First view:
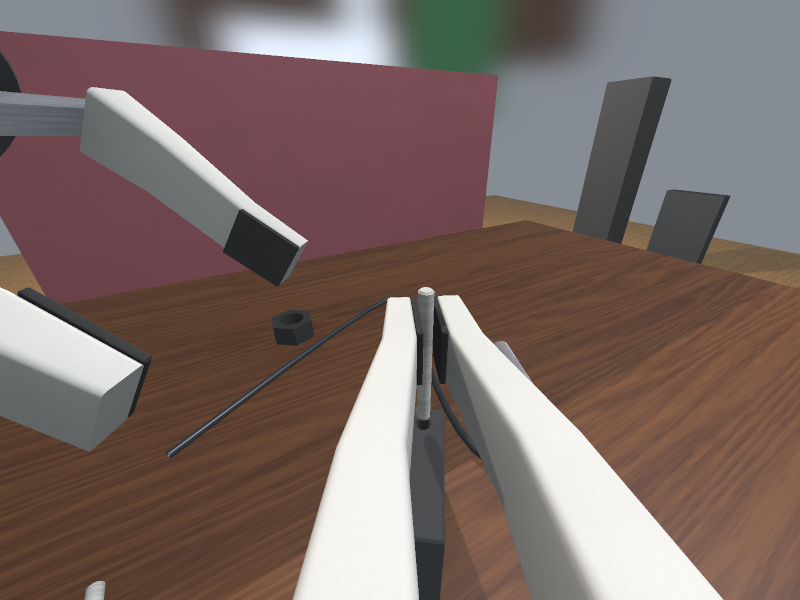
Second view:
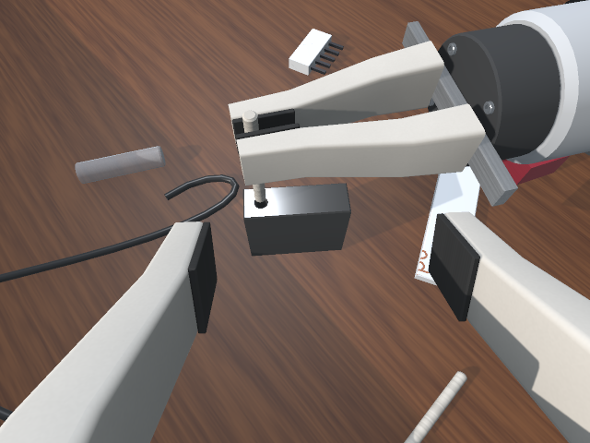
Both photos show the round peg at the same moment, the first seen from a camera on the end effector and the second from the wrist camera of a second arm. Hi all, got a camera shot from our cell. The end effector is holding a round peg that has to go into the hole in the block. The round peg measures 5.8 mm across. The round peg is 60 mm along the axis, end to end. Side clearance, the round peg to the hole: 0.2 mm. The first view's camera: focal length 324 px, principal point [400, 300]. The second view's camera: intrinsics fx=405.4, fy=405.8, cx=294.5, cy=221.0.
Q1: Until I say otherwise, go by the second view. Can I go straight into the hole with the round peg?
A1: Yes. It's lined up and straight, so guide it straight in.
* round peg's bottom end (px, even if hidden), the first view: [423, 416]
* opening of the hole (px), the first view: [423, 423]
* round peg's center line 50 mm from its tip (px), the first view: [425, 315]
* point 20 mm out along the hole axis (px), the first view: [424, 388]
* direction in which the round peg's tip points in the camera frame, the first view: [0.02, 0.89, 0.45]
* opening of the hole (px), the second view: [261, 202]
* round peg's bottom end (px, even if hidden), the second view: [260, 198]
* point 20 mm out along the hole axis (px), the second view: [258, 180]
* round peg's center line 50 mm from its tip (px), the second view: [252, 132]
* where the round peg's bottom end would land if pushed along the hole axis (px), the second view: [261, 202]
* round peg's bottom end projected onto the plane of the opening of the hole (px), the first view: [423, 423]
